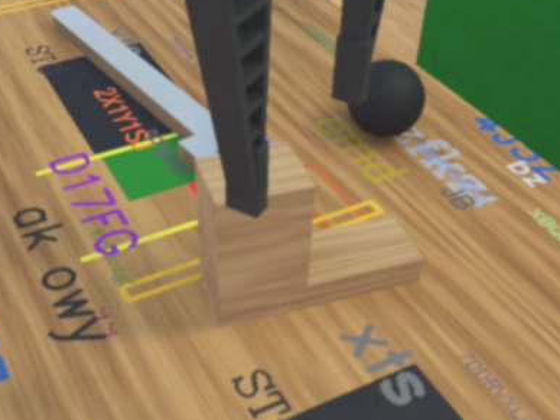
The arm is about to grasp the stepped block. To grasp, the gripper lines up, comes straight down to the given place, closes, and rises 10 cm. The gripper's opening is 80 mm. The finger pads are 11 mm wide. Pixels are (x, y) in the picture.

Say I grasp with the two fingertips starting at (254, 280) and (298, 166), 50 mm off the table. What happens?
It's held firmly, and lifts cleanly.
